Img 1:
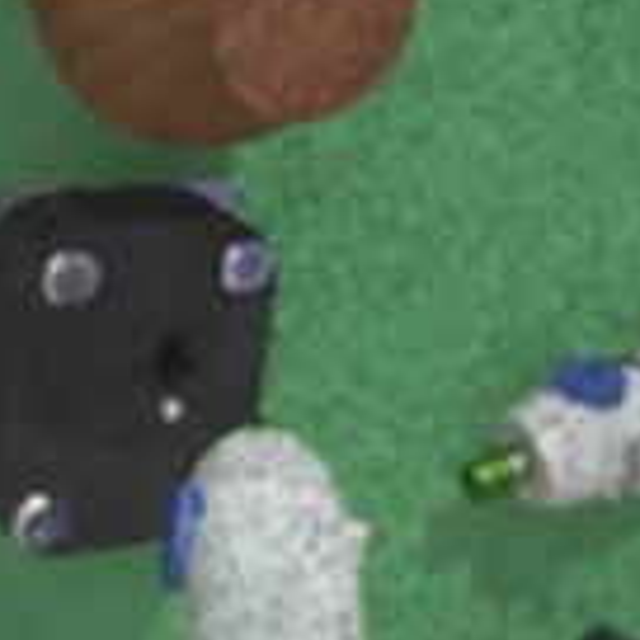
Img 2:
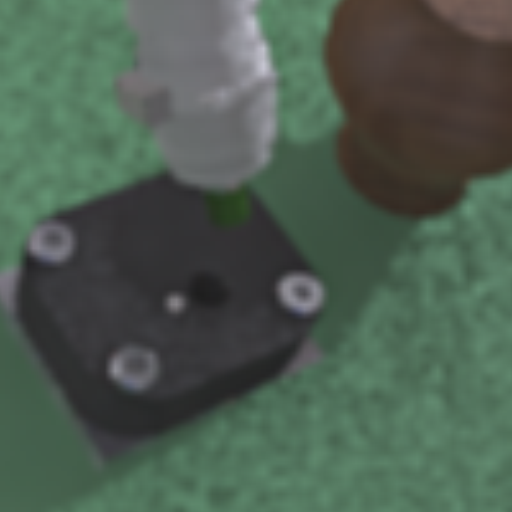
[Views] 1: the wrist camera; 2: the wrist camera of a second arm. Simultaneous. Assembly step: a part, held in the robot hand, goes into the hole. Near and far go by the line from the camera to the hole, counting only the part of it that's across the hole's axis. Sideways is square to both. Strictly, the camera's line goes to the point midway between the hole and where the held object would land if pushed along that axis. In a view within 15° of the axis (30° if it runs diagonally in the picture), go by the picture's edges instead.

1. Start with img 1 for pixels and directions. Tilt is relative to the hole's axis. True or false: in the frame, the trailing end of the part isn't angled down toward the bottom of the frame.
False
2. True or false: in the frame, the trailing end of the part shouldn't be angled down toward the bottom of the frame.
True
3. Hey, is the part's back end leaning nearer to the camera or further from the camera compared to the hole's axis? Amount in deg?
19 degrees nearer
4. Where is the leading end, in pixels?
(253, 437)
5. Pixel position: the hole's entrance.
(177, 360)
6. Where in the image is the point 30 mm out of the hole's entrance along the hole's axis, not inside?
(323, 472)
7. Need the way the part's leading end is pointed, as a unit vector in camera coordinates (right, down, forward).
[-0.03, -0.35, 0.94]
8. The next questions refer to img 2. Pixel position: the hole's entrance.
(208, 289)
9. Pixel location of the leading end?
(229, 215)
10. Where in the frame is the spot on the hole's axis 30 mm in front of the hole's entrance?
(264, 159)
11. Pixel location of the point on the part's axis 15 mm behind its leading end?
(212, 118)
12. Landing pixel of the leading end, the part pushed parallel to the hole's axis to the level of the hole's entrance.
(198, 290)
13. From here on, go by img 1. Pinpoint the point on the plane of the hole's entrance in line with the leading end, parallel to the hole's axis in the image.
(170, 372)
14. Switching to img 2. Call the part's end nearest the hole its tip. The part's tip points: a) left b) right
b
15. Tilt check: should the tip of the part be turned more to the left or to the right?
left
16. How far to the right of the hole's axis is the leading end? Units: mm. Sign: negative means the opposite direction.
-1.4
